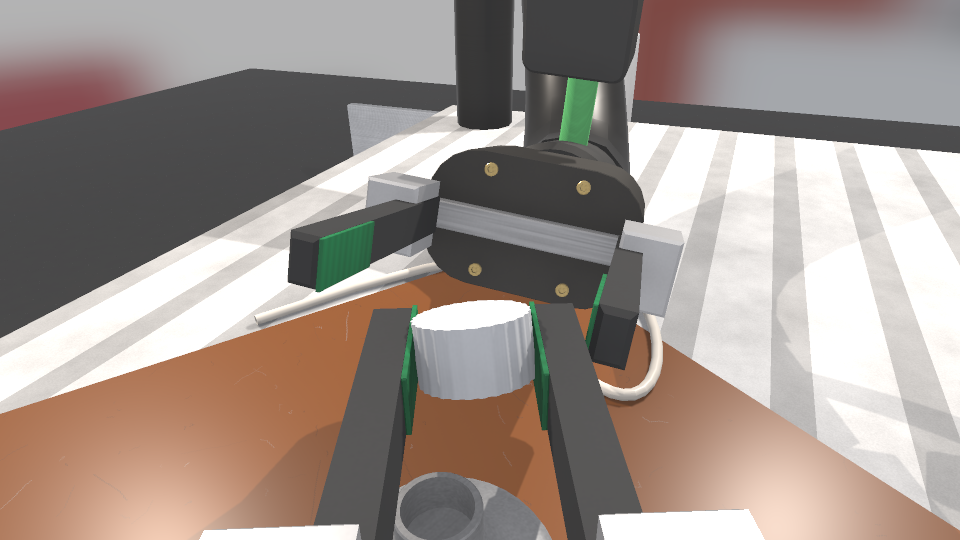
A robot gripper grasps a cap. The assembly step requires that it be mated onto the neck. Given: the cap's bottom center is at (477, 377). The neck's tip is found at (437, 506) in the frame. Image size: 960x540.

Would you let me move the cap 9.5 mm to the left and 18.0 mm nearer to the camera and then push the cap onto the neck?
No. Tilt the cap's top 4° to the right and 21° nearer to the camera, pivoting on its bottom. Then make that move, and slide it straight on.
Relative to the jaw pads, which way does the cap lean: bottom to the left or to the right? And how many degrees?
Right, 5°
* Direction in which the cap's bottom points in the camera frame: [0.10, 0.98, 0.16]
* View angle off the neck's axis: 39°
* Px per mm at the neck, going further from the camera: 4.3
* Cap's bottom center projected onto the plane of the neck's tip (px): (479, 436)
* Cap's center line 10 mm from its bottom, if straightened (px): (476, 338)
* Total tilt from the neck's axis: 21°
